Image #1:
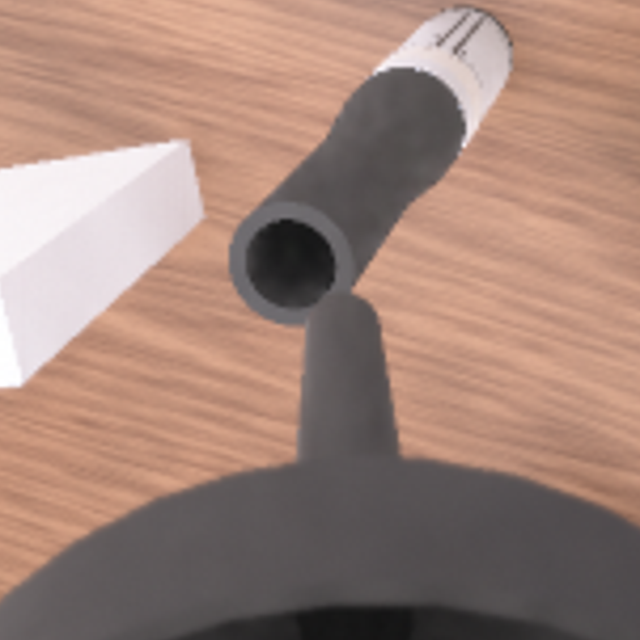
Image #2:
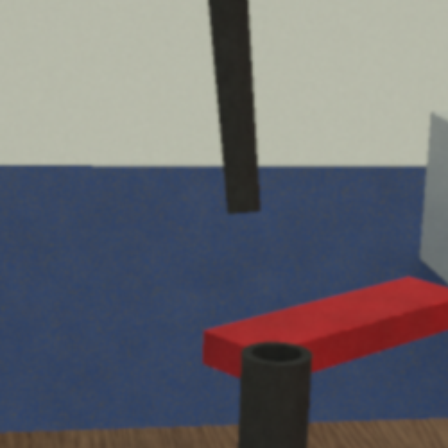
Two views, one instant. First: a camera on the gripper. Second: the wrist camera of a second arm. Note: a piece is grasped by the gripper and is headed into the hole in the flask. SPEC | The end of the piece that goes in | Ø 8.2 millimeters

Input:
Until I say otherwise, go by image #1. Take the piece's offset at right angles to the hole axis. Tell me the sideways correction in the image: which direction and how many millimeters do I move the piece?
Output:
Left, 11.5 mm
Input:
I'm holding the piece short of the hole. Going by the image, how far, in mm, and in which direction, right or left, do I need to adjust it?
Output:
11.5 mm, left
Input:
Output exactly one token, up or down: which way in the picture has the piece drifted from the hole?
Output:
up
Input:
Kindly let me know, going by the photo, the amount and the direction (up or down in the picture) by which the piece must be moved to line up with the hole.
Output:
Down, 3.2 mm
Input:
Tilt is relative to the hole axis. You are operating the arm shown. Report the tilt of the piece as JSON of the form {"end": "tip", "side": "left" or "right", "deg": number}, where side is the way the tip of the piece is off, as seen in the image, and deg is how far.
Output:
{"end": "tip", "side": "left", "deg": 14}
